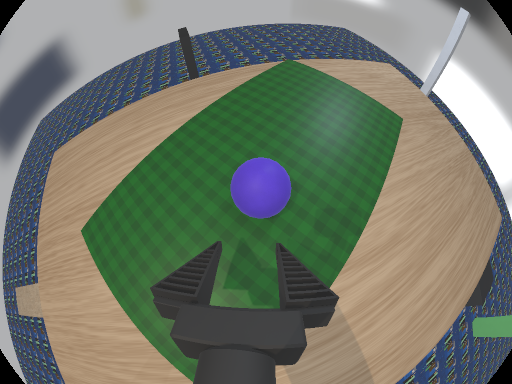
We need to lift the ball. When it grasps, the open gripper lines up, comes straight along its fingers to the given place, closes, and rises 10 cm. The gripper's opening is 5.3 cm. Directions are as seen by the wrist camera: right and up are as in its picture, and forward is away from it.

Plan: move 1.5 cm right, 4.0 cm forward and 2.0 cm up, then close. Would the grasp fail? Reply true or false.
true

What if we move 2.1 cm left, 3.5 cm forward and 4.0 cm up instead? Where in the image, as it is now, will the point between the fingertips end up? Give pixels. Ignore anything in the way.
(231, 203)

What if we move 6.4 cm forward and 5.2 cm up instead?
(250, 193)

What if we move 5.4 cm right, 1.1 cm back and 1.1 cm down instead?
(304, 259)

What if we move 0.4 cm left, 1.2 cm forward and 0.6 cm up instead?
(245, 237)

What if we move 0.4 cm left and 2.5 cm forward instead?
(245, 240)
